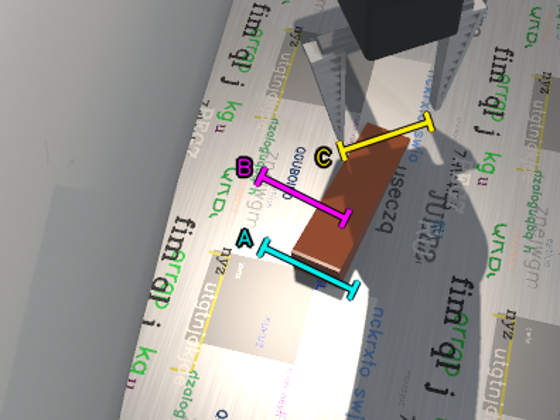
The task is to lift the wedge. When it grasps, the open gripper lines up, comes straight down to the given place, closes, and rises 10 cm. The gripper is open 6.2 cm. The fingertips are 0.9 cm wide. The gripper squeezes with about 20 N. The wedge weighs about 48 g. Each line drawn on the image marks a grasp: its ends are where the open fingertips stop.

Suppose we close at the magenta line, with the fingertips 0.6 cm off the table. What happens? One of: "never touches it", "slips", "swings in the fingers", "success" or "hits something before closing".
hits something before closing
